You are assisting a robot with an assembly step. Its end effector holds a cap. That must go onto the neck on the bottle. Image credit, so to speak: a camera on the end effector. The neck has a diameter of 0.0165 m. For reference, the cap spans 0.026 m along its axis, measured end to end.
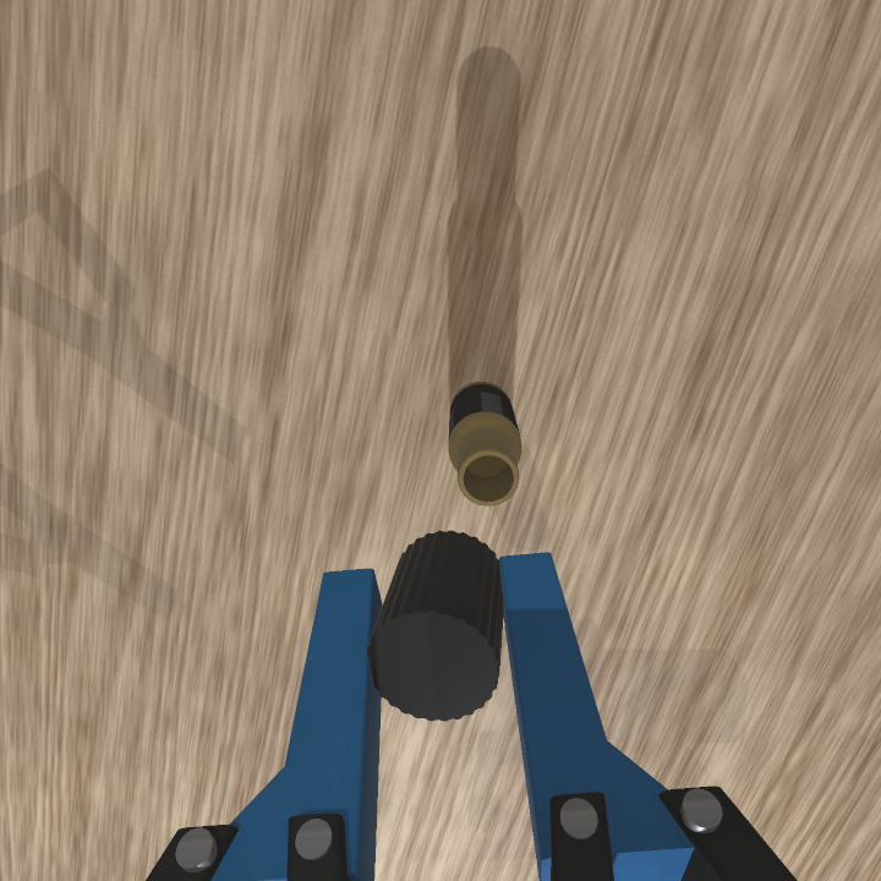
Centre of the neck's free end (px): x=488, y=478
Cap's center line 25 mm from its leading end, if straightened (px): x=448, y=664
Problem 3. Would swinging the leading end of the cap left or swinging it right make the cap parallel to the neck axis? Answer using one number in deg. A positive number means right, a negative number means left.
-6.1
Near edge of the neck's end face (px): x=487, y=450
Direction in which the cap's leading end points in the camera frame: [0.13, -0.35, 0.93]
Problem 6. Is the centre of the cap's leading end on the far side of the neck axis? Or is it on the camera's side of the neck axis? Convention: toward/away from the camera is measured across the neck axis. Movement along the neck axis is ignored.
Camera's side
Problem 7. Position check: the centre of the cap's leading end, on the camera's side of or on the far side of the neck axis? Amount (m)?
Camera's side, 0.0011 m
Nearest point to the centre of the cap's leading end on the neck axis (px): x=499, y=582
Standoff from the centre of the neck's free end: 0.0505 m
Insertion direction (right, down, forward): [0.03, -0.34, 0.94]
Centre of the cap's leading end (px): x=450, y=579
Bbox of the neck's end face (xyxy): [457, 450, 519, 506]
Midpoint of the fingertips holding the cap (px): x=439, y=586
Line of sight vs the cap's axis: 33.2°
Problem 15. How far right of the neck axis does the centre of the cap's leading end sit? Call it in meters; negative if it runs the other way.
-0.0096
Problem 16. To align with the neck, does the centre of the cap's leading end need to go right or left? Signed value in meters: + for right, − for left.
0.0096
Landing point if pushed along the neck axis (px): x=452, y=476
